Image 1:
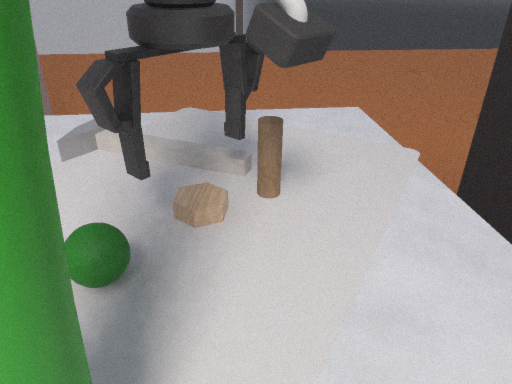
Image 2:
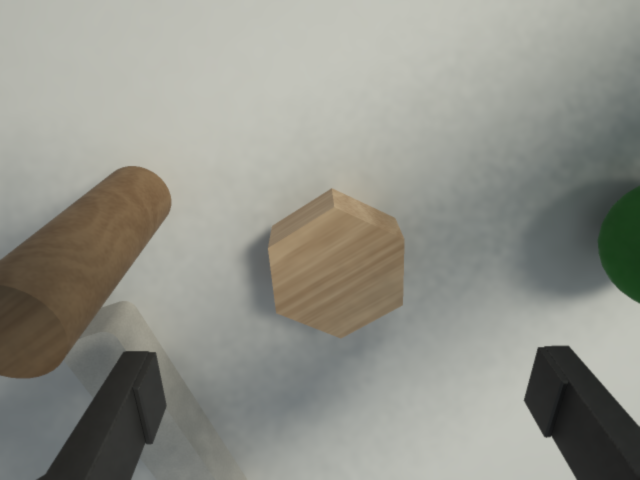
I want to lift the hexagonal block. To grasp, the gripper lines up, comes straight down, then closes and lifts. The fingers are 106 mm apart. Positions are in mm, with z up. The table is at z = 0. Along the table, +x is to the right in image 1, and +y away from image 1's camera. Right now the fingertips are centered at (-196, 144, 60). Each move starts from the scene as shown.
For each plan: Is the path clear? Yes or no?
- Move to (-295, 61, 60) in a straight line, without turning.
Yes
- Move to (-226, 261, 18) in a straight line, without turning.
Yes
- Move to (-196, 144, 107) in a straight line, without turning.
Yes
